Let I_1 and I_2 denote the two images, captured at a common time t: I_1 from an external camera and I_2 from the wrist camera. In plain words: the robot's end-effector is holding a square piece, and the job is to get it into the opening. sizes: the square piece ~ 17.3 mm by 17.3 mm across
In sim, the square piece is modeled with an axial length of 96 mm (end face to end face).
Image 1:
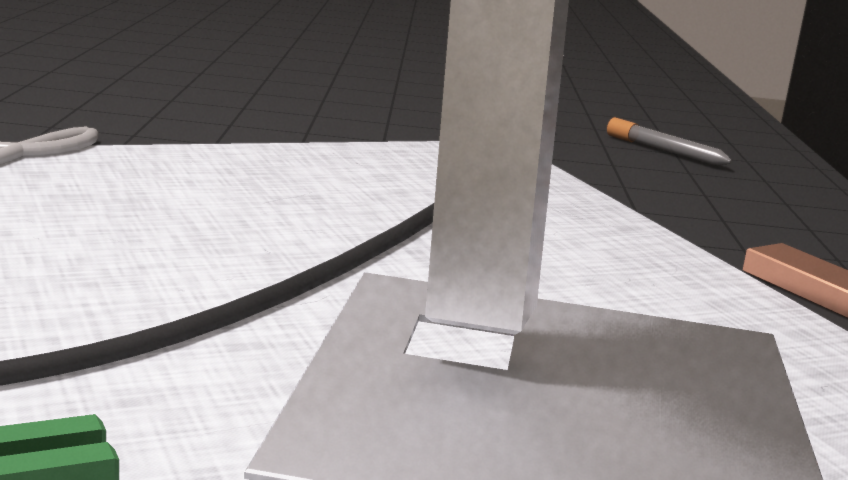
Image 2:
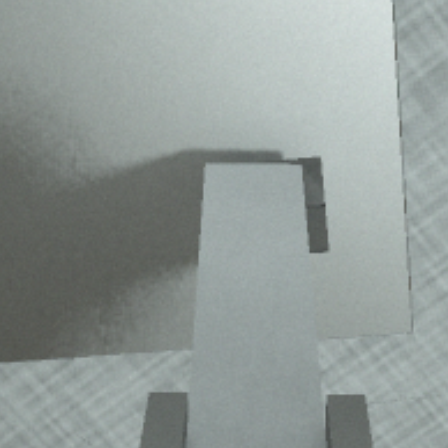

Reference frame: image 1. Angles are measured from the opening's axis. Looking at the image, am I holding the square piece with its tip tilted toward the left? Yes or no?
No
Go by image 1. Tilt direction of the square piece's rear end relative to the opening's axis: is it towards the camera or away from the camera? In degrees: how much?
away, 6°
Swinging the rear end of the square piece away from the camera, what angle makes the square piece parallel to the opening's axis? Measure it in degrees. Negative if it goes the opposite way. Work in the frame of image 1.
-6
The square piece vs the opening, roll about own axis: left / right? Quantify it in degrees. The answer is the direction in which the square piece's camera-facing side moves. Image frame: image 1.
left, 6°
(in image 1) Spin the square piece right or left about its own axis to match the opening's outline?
right
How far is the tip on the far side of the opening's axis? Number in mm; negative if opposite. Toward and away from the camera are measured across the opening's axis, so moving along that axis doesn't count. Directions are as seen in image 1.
-4
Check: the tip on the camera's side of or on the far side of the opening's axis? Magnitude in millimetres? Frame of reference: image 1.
camera's side, 4 mm
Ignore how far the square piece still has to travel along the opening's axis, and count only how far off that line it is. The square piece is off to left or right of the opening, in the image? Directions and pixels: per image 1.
Right
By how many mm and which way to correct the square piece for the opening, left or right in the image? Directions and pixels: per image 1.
3 mm left
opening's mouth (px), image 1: (461, 340)
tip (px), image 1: (482, 316)
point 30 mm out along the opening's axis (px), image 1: (480, 188)
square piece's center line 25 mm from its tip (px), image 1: (494, 182)
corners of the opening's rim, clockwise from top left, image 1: (419, 314), (515, 329), (507, 369), (403, 353)
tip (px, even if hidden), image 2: (252, 205)
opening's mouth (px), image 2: (274, 209)
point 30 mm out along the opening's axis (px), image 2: (269, 271)
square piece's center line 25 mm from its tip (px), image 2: (253, 269)
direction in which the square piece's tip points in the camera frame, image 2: [0.00, -0.49, 0.87]
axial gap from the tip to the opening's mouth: 7 mm
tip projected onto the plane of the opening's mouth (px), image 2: (254, 192)
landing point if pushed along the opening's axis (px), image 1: (477, 351)
